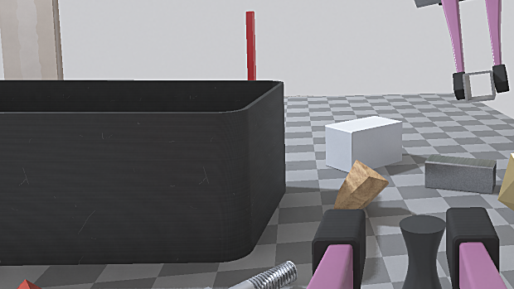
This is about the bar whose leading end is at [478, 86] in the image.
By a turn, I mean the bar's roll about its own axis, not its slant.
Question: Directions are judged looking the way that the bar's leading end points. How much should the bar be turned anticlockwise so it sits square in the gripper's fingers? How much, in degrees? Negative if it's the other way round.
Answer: -4
